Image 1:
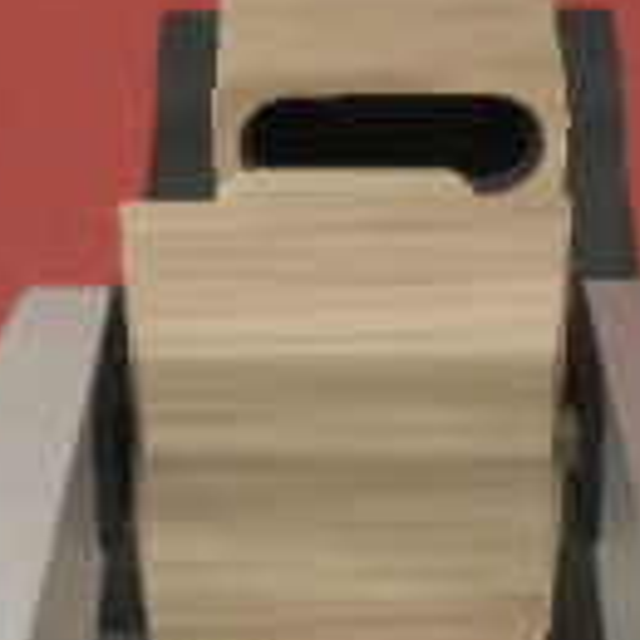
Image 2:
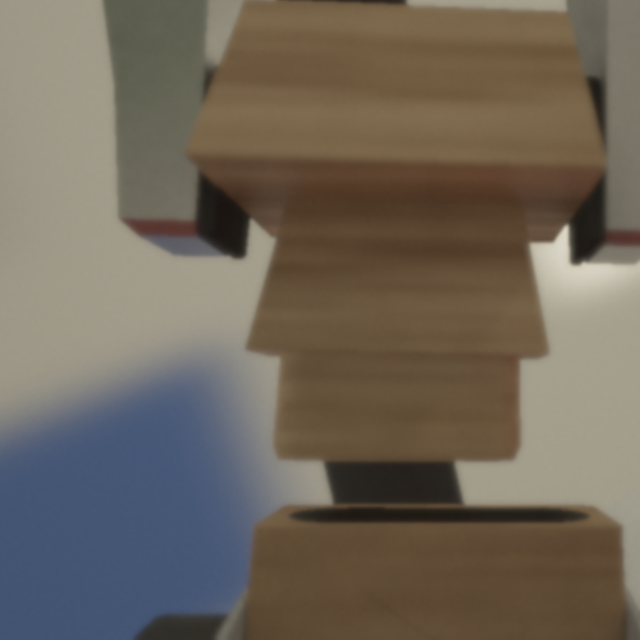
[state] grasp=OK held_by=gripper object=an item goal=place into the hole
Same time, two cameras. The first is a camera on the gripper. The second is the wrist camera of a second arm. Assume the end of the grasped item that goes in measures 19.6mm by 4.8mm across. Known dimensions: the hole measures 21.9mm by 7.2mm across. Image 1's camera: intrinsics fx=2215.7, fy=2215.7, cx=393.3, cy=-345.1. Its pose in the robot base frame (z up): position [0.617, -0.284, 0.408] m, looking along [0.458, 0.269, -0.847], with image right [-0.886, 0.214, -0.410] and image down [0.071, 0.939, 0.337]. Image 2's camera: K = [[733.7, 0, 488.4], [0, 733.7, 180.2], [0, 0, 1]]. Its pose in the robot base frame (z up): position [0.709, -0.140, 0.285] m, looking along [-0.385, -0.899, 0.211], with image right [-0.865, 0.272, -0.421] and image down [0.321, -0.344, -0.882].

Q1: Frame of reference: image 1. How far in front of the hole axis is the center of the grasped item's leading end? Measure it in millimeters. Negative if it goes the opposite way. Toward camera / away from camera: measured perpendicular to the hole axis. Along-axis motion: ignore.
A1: -1.6
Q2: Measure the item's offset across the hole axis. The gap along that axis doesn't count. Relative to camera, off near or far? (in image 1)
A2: Far
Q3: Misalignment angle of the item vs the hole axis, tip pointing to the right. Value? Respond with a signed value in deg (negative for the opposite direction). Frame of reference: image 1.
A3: 0
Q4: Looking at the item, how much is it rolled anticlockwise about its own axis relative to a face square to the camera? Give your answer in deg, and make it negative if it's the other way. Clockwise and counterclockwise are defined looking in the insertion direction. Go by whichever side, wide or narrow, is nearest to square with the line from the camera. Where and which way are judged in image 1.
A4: 0
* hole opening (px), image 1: (391, 145)
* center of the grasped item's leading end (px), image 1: (346, 195)
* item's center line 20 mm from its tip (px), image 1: (347, 364)
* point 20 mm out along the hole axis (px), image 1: (398, 304)
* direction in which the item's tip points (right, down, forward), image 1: [-0.02, -0.34, 0.94]
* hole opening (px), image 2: (440, 514)
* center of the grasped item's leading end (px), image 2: (397, 459)
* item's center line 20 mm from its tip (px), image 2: (407, 213)
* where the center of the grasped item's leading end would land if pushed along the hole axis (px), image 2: (394, 517)
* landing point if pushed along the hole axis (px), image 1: (346, 164)
